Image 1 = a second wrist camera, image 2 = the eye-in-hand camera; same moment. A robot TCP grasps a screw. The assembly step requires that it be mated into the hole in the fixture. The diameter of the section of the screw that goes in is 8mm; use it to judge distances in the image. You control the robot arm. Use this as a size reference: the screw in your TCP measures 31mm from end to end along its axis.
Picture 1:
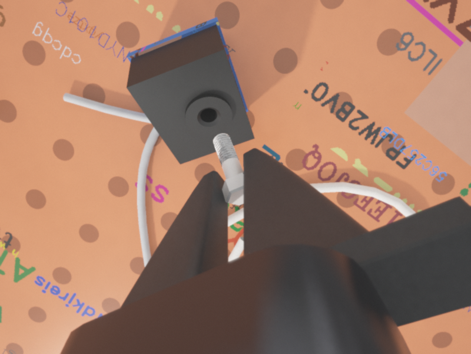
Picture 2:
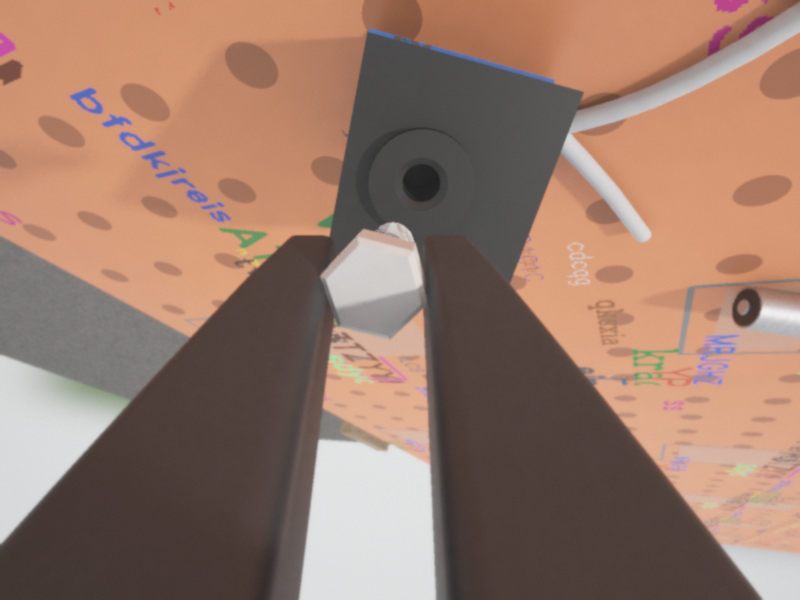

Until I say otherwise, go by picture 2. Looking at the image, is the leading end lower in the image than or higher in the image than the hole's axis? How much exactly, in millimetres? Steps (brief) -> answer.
Leading end at x=392, y=242, hole at x=421, y=185
Gap along the axis ≈ 26.4 mm
Pushed straight in, it lands at x=394, y=203
Its miss has a component of 18.4 px down in the image
Scale that way ≈ 4.18 px/mm
Offset = 18.4 / 4.18 = 4.4 mm
Answer: lower, 4.4 mm
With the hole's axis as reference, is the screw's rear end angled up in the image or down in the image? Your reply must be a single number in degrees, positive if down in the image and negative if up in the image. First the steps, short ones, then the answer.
Leading end at x=392, y=242
30 mm back along its center line: x=374, y=288
If it were straight, that would be at x=389, y=321
The difference has a component of 31.4 px up in the image
At about 6.69 px/mm, that's 31.4 / 6.69 = 4.7 mm
Its rear end leans asin(4.7 / 30) = 9° that way, so its leading end points down in the image
Answer: -9
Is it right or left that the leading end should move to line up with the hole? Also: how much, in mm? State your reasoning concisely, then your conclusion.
Leading end at x=392, y=242, hole at x=421, y=185
Gap along the axis ≈ 26.4 mm
Pushed straight in, it lands at x=394, y=203
Its miss has a component of 27.1 px left
Scale that way ≈ 4.23 px/mm
Offset = 27.1 / 4.23 = 6.4 mm
Answer: right, 6.4 mm
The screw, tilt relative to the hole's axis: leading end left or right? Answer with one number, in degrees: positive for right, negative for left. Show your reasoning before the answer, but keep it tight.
Leading end at x=392, y=242
30 mm back along its center line: x=374, y=288
If it were straight, that would be at x=389, y=321
The difference has a component of 14.5 px left
At about 7.57 px/mm, that's 14.5 / 7.57 = 1.9 mm
Its rear end leans asin(1.9 / 30) = 4° that way, so its leading end points right
Answer: 4
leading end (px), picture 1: x=221, y=139
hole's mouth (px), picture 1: x=209, y=117
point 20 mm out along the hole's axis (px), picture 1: x=213, y=142
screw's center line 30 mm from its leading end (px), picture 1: x=241, y=193
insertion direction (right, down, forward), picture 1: [-0.16, -0.74, 0.65]
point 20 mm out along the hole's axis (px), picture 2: x=425, y=210
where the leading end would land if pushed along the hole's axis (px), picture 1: x=214, y=105
